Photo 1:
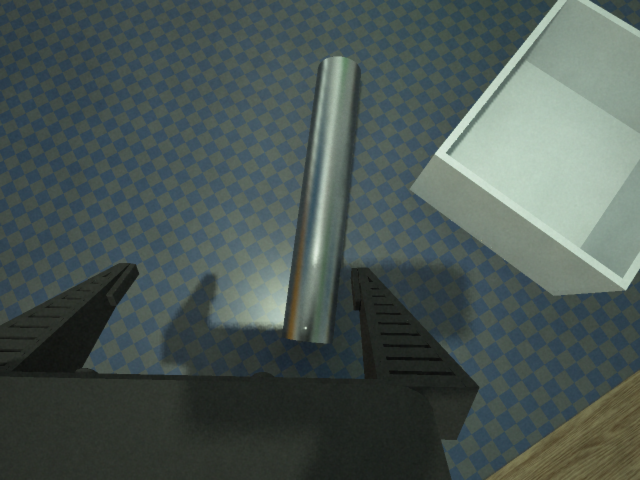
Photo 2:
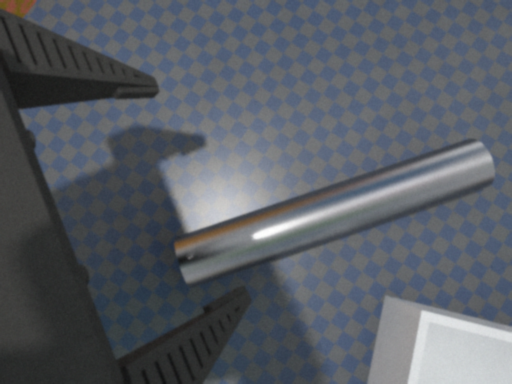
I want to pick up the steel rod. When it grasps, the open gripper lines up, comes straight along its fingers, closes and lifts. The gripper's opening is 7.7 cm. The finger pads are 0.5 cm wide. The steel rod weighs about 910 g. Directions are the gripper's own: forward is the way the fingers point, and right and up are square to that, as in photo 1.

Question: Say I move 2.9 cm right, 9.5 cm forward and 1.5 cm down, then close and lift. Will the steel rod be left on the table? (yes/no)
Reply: no

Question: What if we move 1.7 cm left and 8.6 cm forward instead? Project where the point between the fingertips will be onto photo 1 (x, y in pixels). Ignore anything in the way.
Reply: (244, 176)

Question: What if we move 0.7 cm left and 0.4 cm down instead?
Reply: (226, 278)

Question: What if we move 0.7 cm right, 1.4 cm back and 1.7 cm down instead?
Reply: (262, 333)

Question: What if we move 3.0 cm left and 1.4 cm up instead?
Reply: (152, 237)
